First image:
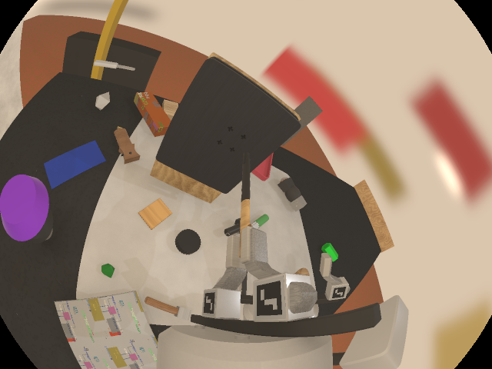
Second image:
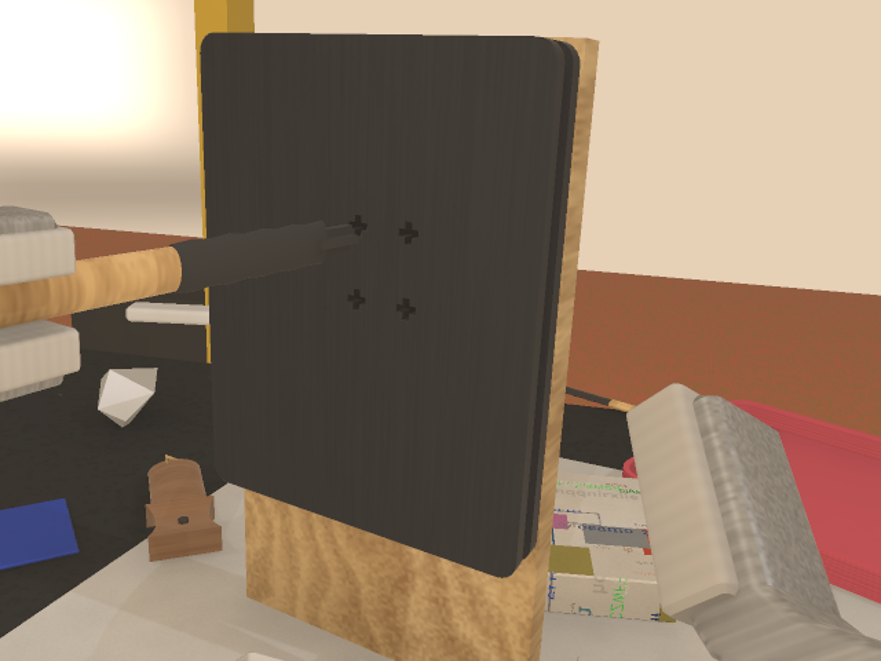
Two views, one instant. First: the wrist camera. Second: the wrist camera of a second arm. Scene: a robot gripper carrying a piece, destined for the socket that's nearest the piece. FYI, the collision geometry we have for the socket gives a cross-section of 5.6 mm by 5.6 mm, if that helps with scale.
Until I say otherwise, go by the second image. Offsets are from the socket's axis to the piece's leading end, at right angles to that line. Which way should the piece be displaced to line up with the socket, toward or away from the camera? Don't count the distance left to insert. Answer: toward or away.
away

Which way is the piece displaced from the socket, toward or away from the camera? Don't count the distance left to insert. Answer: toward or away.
toward

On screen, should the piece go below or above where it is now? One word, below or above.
below

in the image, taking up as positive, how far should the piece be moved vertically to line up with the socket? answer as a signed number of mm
-2.2 mm

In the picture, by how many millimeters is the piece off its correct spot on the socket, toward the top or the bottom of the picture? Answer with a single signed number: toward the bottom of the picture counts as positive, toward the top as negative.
-2.2 mm
